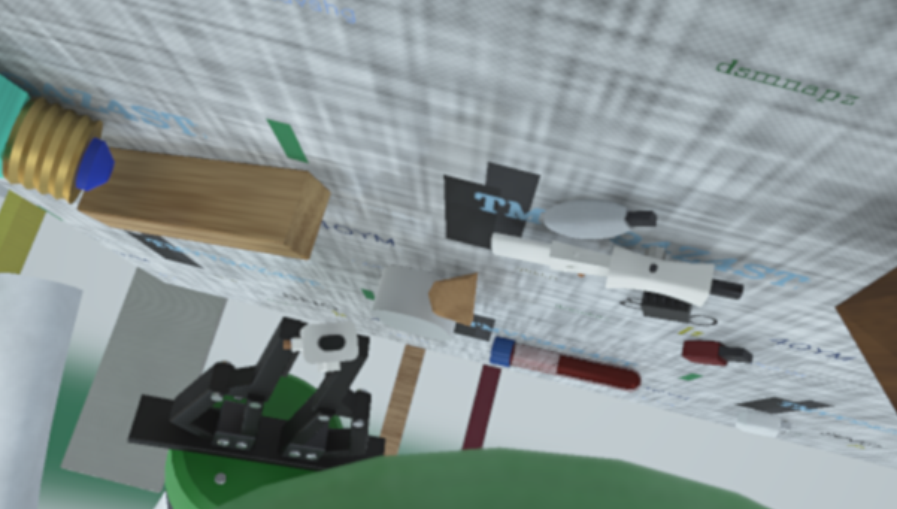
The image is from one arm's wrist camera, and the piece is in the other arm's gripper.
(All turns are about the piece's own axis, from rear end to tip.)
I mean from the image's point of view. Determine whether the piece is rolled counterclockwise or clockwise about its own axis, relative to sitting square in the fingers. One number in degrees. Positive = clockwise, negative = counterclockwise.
-19
